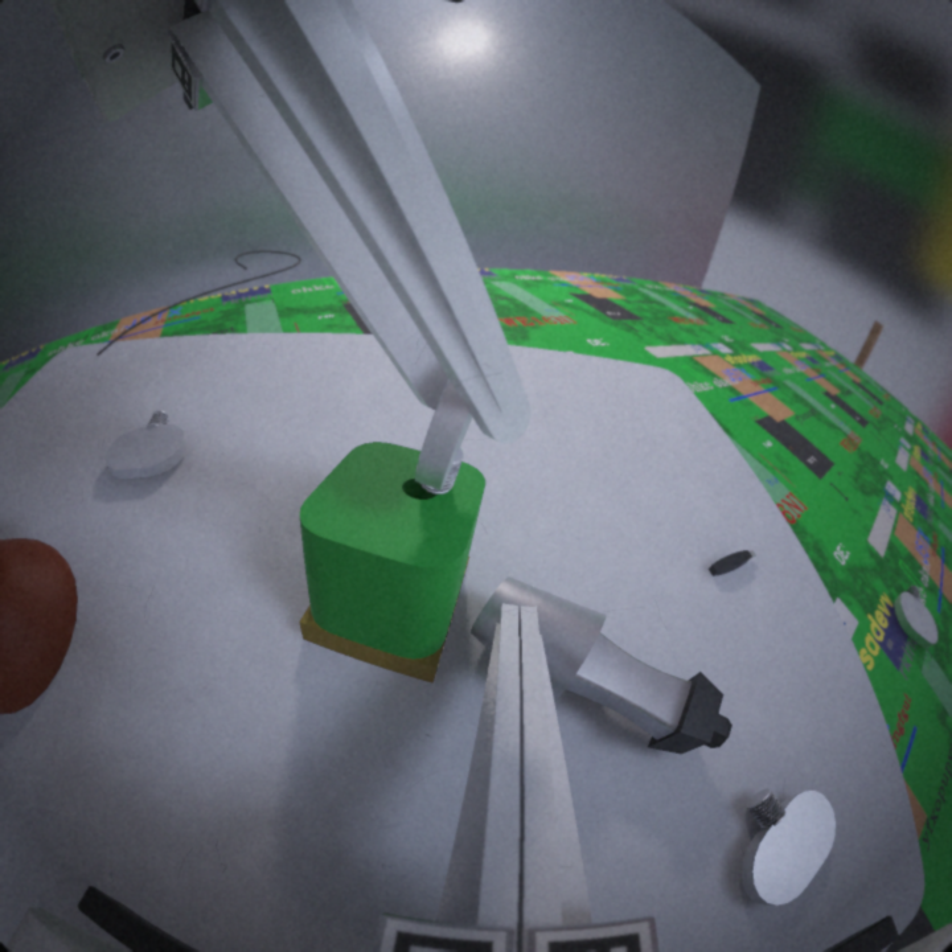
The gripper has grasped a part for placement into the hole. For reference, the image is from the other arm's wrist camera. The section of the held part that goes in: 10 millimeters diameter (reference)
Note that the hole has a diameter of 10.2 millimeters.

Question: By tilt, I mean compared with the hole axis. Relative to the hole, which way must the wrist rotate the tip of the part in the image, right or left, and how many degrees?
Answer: Right, 7 degrees

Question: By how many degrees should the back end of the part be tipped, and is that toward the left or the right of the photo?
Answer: 7°, toward the left.

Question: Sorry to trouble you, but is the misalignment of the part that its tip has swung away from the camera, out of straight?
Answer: Yes

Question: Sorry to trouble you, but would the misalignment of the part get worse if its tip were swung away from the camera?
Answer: Yes

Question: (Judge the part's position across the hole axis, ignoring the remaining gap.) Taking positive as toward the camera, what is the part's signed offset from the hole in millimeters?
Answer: -2.8 mm

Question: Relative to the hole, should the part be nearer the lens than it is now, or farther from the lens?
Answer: Nearer
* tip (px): [435, 481]
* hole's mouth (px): [420, 488]
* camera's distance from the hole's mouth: 11.4 cm
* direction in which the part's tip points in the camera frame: [-0.29, 0.69, 0.67]
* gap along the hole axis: 1.2 mm
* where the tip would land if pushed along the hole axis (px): [435, 485]
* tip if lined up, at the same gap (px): [420, 484]
